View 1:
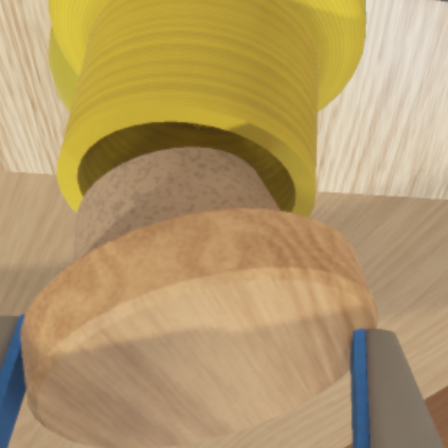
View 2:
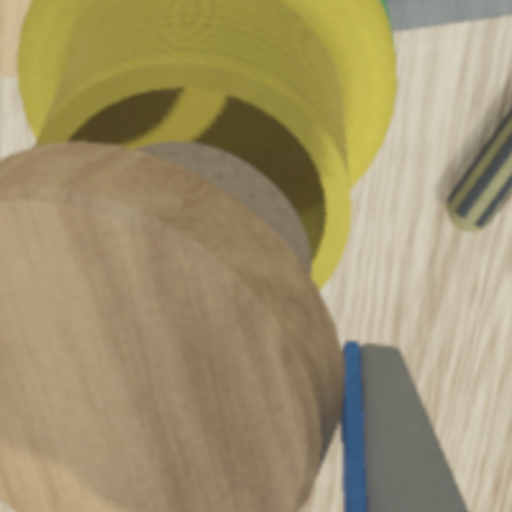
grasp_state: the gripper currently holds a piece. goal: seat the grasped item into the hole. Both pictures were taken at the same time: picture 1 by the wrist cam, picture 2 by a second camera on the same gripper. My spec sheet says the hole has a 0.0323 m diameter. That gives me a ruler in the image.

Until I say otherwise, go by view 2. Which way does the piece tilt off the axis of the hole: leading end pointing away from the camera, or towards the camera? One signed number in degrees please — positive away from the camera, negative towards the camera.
-3
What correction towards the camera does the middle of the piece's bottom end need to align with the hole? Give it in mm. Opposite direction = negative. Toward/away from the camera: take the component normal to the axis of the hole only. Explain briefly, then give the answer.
View 2: leading end at (198, 246), hole at (187, 213)
View 1: leading end at (172, 209), hole at (187, 192)
Let g be the gap along the axis, d the offset away from view 2's camera, and s the offset to the right in view 2
s ≈ 1.8 mm
In view 2 it looks 3.5 mm out along the axis: 0.54 g + 0.84 d - 0.01 s = 3.5
In view 1 it looks 2.8 mm out along the axis: 0.82 g - 0.58 d + 0.02 s = 2.8
Solving: g = 4.4 mm, d = 1.4 mm
Answer: 1.4
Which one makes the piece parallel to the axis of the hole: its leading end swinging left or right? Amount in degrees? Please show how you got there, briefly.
Leading end at (198, 246)
20 mm back along its center line: (121, 354)
If it were straight, that would be at (183, 361)
The difference has a component of 62.9 px left
At about 10.24 px/mm, that's 62.9 / 10.24 = 6.1 mm
Its tail end leans asin(6.1 / 20) = 18° that way, so its leading end points right
Answer: 18° left
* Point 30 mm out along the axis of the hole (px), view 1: (162, 381)
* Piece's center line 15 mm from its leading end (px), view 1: (194, 297)
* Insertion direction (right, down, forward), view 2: [0.01, -0.50, 0.86]
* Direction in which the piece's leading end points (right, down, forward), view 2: [0.32, -0.48, 0.82]
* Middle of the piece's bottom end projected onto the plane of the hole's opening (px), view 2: (201, 226)
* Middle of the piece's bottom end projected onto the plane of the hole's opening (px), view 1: (175, 185)
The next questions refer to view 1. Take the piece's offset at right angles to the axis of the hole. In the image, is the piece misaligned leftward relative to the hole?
Yes
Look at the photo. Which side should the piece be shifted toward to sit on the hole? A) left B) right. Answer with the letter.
B
